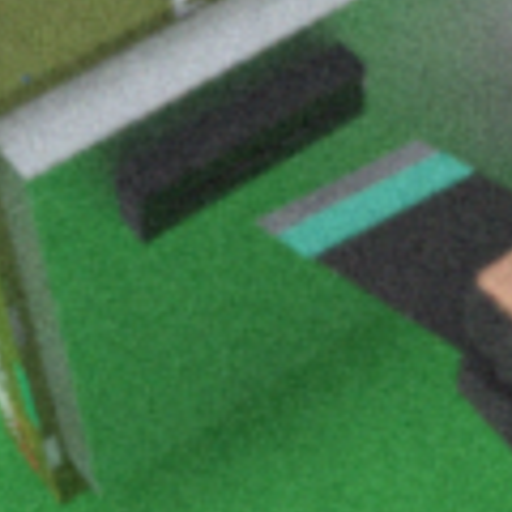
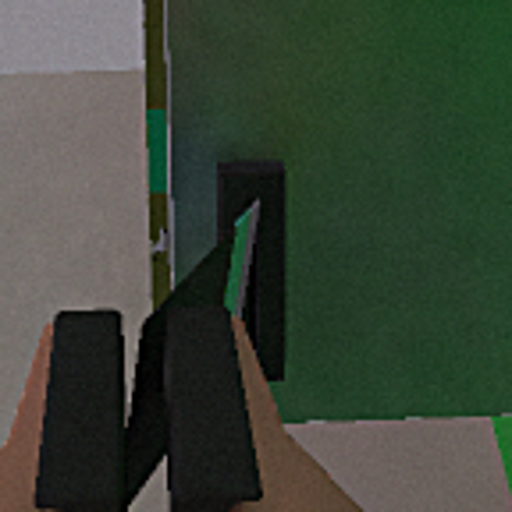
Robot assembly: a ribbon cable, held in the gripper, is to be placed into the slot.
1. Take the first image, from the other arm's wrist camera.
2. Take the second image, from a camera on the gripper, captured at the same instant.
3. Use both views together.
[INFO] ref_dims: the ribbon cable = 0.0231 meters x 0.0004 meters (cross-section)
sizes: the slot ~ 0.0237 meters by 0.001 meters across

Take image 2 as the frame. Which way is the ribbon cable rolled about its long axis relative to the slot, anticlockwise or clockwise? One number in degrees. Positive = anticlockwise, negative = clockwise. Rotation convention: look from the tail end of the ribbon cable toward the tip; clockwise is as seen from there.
-9
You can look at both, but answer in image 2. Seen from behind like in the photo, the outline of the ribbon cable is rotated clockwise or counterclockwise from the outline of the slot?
clockwise
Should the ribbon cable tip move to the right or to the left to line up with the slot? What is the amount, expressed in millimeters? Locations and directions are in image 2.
right, 1.1 mm
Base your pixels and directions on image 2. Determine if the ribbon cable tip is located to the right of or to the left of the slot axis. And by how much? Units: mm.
left, 1.1 mm
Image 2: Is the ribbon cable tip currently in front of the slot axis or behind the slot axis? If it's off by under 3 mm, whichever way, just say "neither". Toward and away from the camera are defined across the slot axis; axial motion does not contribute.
in front
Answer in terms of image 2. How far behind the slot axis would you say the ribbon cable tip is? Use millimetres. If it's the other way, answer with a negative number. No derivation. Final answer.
-4.5
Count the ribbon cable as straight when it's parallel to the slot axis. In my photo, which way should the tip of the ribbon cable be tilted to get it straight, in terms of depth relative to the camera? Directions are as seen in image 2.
Toward the camera
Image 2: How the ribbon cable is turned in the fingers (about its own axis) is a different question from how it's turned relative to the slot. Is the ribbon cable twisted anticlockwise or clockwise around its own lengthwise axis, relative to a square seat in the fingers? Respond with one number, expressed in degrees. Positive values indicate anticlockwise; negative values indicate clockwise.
-10
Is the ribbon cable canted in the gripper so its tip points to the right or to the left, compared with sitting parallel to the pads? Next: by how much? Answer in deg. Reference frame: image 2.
right, 22°
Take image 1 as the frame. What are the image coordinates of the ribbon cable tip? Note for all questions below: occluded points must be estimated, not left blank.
(339, 180)
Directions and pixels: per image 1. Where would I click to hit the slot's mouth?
(258, 155)
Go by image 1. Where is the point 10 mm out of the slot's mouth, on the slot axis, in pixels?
(311, 212)
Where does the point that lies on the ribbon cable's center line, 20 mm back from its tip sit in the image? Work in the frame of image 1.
(457, 248)
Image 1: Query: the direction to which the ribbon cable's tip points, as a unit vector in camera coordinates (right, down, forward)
[-0.66, -0.35, 0.67]
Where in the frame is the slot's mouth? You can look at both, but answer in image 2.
(253, 281)
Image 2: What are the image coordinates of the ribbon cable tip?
(244, 283)
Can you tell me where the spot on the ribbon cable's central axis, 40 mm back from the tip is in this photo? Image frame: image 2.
(133, 421)
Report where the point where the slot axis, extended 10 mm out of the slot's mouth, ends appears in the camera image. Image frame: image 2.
(260, 313)
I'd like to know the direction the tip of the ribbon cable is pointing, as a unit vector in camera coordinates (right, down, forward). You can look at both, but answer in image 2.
[0.34, -0.24, 0.91]
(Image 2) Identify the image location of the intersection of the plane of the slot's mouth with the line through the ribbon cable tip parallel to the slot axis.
(238, 253)
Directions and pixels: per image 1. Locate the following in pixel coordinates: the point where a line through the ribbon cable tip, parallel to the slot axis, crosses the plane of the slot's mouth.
(288, 127)
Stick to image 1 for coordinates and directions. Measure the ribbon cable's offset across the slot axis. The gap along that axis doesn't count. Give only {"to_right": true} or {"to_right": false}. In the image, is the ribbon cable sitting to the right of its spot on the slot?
{"to_right": true}
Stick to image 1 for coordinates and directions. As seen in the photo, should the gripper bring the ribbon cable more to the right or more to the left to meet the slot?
It should bring it more to the left.
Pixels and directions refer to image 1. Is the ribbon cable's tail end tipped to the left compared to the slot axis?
no
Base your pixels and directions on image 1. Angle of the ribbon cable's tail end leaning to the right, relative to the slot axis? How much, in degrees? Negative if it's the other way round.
12
